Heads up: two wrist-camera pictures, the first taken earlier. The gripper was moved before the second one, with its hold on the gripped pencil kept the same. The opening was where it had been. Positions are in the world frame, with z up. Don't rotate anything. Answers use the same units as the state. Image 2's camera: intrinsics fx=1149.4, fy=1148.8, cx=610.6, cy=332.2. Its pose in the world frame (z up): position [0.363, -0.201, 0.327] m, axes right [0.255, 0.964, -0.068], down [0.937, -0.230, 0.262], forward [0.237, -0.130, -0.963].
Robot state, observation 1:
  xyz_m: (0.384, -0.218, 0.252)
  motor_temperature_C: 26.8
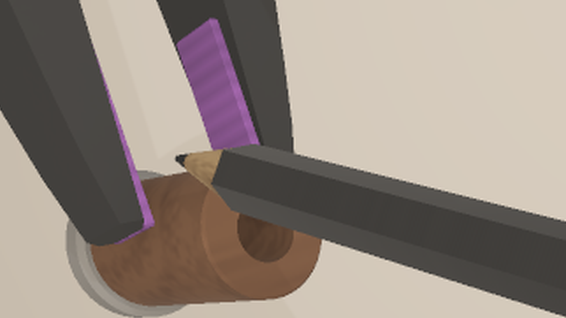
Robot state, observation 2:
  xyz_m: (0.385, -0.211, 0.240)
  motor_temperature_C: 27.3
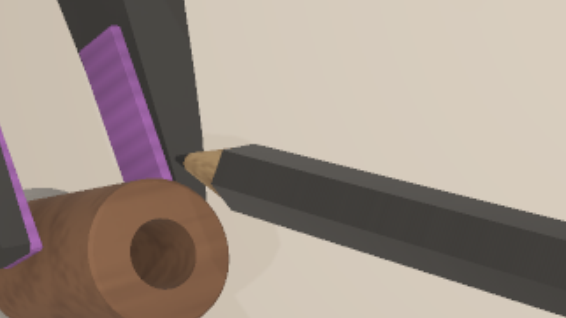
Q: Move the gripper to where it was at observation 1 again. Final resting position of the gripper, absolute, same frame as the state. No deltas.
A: (0.384, -0.218, 0.252)

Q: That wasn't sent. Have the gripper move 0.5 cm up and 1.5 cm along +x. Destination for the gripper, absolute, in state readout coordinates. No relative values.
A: (0.400, -0.211, 0.245)
